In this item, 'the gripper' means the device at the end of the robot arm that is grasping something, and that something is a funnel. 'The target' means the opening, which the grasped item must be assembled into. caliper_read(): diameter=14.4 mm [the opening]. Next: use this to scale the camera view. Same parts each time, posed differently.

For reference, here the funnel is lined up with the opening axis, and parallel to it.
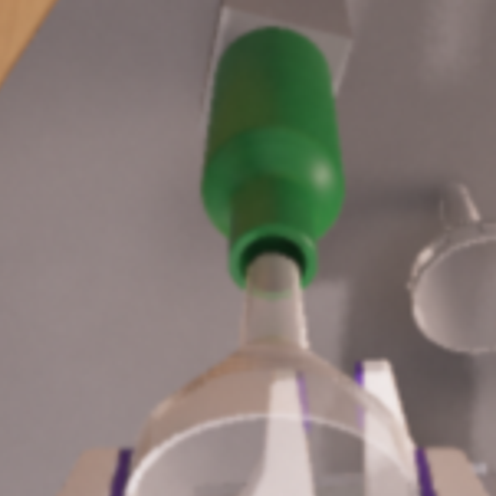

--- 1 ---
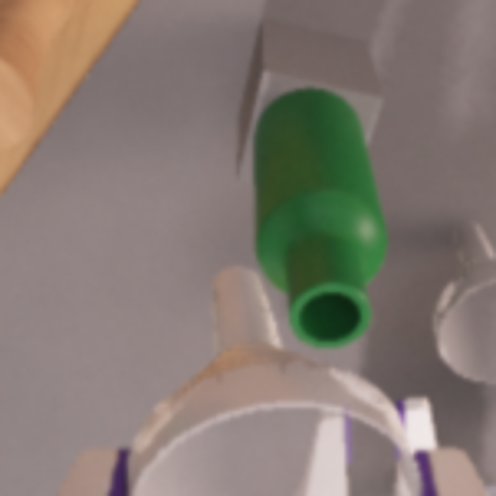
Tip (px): [236, 288]
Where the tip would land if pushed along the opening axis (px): [236, 257]
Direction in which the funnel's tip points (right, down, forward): [-0.13, -0.60, 0.79]

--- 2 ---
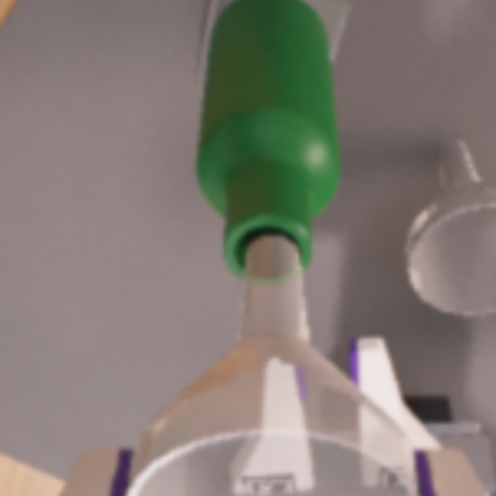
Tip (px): [272, 256]
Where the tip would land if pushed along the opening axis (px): [272, 237]
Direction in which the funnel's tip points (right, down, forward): [0.00, -0.72, 0.70]

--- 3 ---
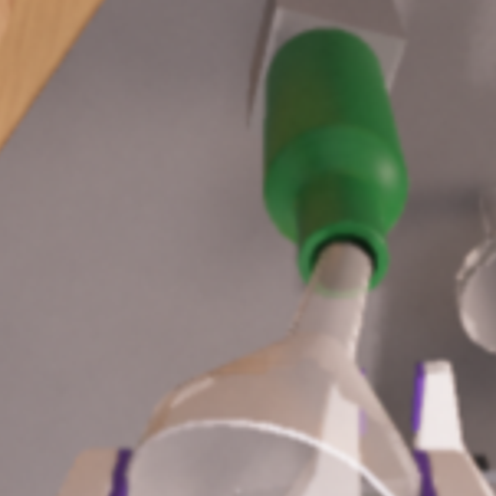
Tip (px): [344, 265]
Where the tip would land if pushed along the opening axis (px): [343, 254]
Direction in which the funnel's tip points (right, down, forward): [0.24, -0.68, 0.69]

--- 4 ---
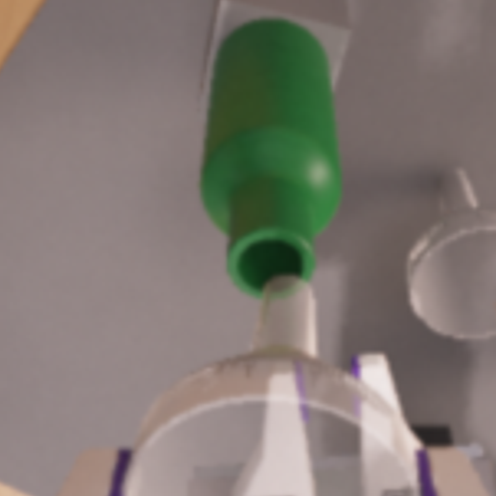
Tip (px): [287, 297]
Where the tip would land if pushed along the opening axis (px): [287, 276]
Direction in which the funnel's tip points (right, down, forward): [0.05, -0.57, 0.82]

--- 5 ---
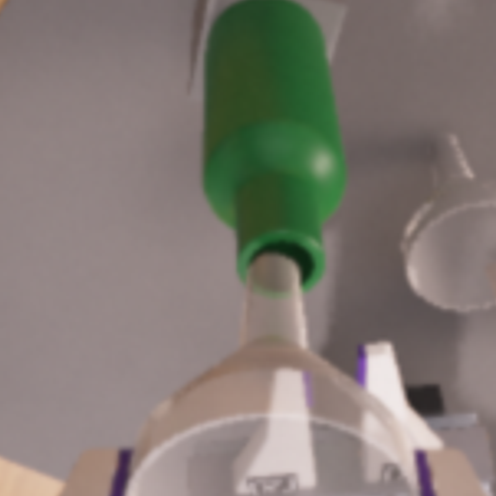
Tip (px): [272, 275]
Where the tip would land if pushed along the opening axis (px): [271, 259]
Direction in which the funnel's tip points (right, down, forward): [0.00, -0.65, 0.76]

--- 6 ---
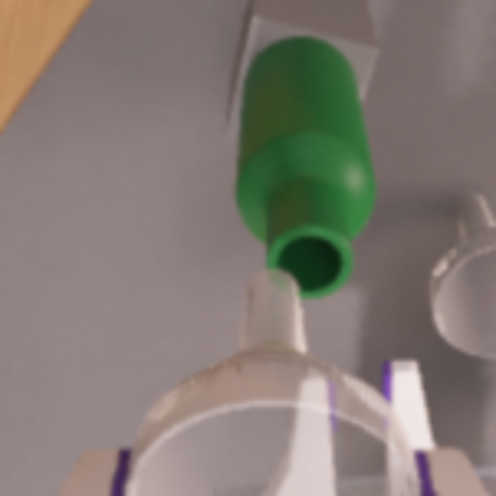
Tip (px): [271, 290]
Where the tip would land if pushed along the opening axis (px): [271, 267]
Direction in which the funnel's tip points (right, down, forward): [0.00, -0.60, 0.80]

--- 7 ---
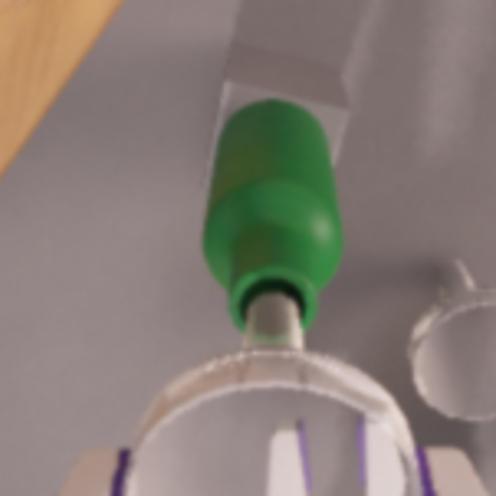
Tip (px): [272, 315]
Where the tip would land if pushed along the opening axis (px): [272, 314]
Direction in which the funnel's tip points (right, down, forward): [0.00, -0.50, 0.87]
